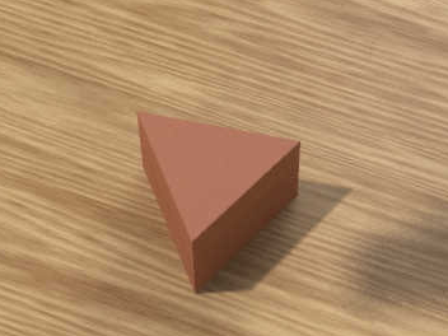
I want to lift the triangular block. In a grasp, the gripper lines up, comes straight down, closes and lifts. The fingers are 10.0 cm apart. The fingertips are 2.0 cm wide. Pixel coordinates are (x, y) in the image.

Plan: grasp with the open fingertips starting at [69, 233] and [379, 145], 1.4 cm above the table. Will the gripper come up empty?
No
